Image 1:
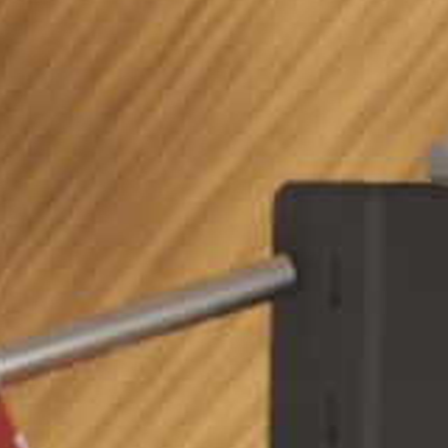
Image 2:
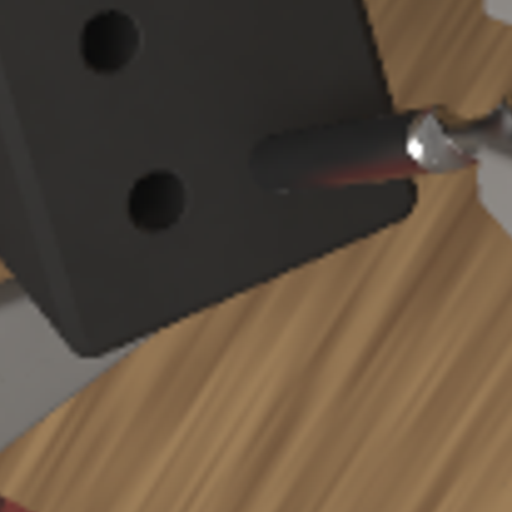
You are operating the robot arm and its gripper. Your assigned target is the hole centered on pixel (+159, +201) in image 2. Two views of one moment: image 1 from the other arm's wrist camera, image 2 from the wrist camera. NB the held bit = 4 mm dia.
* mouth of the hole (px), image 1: (332, 284)
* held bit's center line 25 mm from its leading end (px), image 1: (38, 354)
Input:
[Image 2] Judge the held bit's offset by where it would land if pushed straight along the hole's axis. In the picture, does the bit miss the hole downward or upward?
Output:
It misses upward in the picture.
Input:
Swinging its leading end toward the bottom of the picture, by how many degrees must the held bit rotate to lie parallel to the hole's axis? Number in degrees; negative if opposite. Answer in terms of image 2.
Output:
-19
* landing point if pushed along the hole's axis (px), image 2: (270, 161)
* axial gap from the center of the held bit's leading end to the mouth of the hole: 0.7 mm
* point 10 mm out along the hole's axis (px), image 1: (225, 284)
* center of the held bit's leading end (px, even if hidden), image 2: (274, 164)
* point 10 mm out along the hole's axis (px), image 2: (205, 246)
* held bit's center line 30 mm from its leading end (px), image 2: (447, 137)
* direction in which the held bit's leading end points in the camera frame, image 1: [0.93, -0.27, 0.24]
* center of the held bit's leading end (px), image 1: (294, 272)
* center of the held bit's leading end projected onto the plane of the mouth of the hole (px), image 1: (301, 272)
